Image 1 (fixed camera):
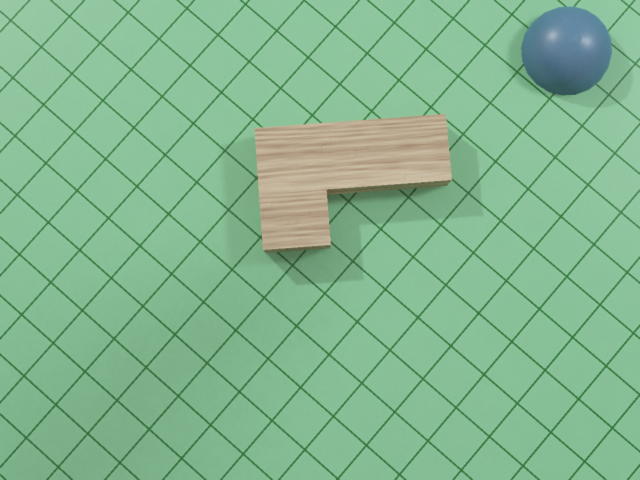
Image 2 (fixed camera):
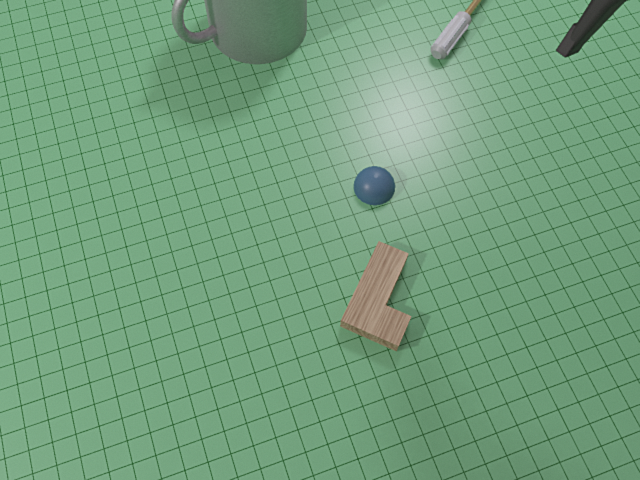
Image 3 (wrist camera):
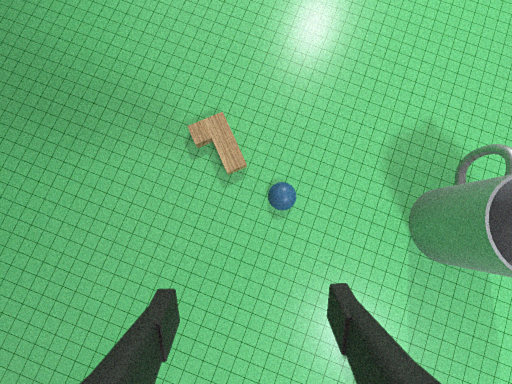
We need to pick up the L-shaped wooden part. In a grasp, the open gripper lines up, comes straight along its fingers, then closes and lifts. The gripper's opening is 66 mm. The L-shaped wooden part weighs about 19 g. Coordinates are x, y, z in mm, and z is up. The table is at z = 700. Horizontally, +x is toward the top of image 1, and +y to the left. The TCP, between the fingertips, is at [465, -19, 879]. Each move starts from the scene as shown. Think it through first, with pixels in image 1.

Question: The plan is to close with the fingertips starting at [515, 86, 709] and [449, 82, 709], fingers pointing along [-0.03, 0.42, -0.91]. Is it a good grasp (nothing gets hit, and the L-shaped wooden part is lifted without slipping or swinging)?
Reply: Open fingertips: [432, 65] and [446, 235]
Their height above the table: 9 mm
Way in: clear.
The fingers overlap it by 6 mm from their tips.
Width at the pads: 24 mm
Once gripped, the pads press on it head-on.
Weight: about 19 g
Center of mass: [339, 171]
The pads can hold that.
Answer: Yes.

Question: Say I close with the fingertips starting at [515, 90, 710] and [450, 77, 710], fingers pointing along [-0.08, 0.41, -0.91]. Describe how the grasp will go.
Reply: Open fingertips: [423, 64] and [460, 232]
Their height above the table: 10 mm
Way in: clear.
The fingers overlap it by 4 mm from their tips.
Width at the pads: 25 mm
Once gripped, the pads press on it about 10° from head-on.
Weight: about 19 g
Center of mass: [339, 171]
The pads can hold that.
Answer: It's held firmly, and lifts cleanly.

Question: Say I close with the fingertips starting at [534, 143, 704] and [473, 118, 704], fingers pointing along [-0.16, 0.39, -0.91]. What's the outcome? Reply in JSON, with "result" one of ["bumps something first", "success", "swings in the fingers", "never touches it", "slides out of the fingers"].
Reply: Open fingertips: [284, 19] and [349, 173]
Their height above the table: 4 mm
Way in: a finger hits the L-shaped wooden part at [391, 172].
Answer: {"result": "bumps something first"}
